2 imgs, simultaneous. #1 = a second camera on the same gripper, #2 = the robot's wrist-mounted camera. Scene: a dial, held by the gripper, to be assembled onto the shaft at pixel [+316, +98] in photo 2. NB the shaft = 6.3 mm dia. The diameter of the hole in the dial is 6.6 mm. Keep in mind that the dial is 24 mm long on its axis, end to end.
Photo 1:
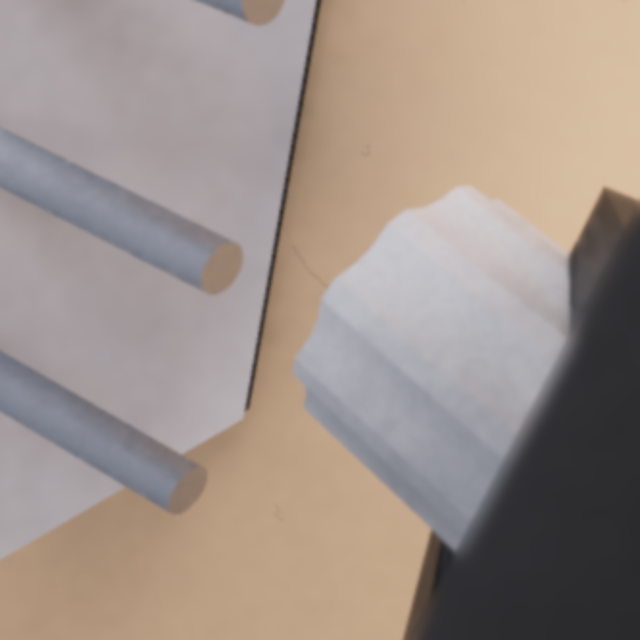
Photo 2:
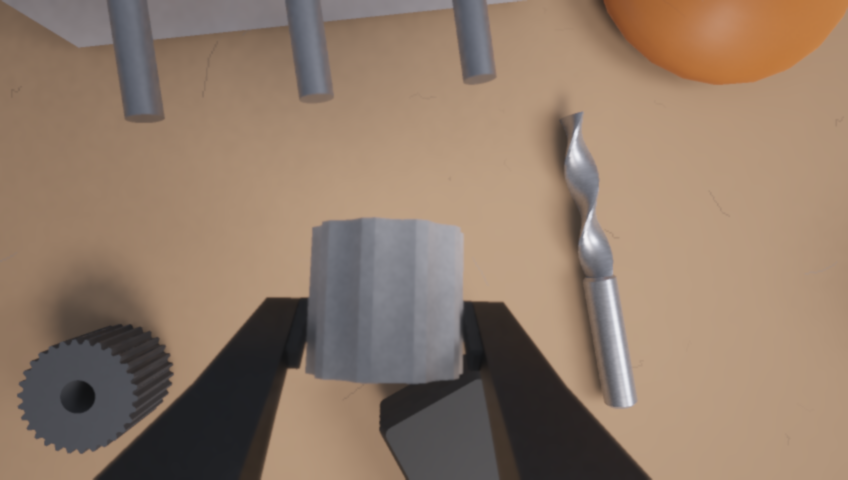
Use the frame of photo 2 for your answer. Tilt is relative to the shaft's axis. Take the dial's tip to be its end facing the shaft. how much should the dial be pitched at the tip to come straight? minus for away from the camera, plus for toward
+9°

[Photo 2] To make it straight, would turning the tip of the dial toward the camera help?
Yes

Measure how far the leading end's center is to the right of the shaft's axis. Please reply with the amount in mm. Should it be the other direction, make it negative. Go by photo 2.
9

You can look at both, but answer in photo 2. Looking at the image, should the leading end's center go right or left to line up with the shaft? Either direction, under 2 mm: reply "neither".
left

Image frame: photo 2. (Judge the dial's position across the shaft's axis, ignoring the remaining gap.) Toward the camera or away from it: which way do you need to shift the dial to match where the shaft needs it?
Away

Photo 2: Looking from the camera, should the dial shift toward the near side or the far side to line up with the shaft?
Far side

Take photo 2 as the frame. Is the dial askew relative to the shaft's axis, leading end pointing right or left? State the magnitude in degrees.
right, 10°

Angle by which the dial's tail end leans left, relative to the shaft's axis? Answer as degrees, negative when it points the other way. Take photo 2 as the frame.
10

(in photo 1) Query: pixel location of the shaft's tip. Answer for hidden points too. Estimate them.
(222, 268)

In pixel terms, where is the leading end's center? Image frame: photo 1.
(407, 303)

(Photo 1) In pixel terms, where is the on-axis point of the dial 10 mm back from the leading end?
(483, 368)

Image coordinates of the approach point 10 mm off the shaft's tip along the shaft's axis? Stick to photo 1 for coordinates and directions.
(296, 305)

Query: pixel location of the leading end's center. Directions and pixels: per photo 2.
(389, 231)

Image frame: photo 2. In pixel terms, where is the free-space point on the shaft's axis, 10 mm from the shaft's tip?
(324, 153)

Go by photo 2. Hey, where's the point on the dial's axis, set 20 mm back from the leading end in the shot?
(385, 348)

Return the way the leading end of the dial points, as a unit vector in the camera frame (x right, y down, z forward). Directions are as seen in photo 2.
[0.02, -0.99, 0.14]

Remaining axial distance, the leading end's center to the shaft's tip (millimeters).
26 mm

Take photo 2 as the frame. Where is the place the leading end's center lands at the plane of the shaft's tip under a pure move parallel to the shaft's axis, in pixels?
(368, 82)

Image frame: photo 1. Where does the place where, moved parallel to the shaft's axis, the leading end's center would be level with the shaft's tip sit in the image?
(193, 200)

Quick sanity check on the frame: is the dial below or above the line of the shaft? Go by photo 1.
Above
